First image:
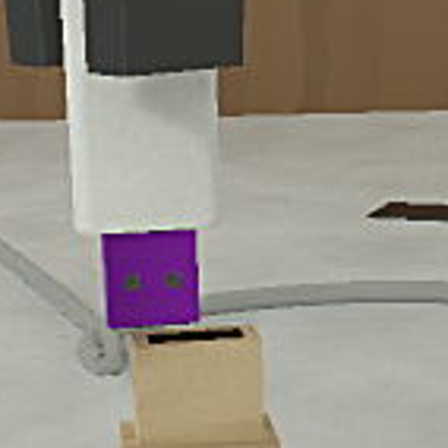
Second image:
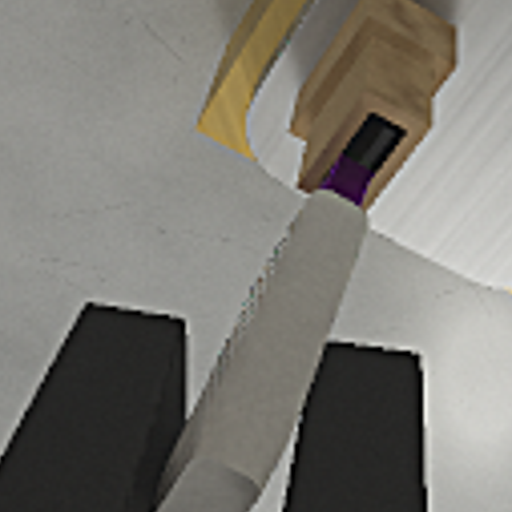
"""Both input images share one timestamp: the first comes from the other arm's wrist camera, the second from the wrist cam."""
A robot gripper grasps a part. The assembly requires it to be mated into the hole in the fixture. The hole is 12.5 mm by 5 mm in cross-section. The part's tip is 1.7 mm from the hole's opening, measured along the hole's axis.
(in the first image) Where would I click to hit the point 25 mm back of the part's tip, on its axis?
(142,122)
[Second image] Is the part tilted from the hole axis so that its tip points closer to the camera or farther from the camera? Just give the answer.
Farther
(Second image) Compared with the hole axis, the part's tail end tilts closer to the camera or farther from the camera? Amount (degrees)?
Closer, 3°
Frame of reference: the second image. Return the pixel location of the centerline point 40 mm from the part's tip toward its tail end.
(233,433)
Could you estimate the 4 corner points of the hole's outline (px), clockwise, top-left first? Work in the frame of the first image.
(146,334), (240,328), (245,338), (149,344)
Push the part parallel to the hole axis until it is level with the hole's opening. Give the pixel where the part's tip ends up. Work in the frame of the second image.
(336,188)
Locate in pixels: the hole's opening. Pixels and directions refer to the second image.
(362,158)
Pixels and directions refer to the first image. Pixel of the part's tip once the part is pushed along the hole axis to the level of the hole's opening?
(152,338)
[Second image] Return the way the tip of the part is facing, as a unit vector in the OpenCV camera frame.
[0.19, -0.54, 0.82]
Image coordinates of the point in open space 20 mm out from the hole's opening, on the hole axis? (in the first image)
(191,178)
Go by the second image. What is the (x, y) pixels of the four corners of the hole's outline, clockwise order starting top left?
(371,110), (408,131), (353,203), (317,184)
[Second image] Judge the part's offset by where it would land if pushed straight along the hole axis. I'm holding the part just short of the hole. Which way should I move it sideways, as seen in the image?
Right.
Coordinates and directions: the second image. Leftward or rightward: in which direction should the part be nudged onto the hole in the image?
Rightward
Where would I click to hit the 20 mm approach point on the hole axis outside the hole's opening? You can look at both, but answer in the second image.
(347,270)
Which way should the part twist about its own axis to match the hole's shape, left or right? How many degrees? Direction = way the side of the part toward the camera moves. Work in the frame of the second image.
Right, 3°
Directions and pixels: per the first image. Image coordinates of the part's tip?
(152,325)
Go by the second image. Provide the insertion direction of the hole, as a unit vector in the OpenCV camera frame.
[0.06, -0.62, 0.79]
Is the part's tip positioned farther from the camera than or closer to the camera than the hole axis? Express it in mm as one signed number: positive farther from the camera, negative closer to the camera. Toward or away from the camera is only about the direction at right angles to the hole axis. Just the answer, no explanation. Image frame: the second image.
5
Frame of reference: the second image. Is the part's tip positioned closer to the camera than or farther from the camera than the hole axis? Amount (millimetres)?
Farther, 5 mm
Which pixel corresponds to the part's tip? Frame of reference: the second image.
(335,197)
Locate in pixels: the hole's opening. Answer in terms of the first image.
(195,336)
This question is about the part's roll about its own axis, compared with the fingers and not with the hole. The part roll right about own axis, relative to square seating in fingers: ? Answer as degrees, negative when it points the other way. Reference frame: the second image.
22
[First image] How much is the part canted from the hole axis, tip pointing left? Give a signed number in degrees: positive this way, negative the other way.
-1
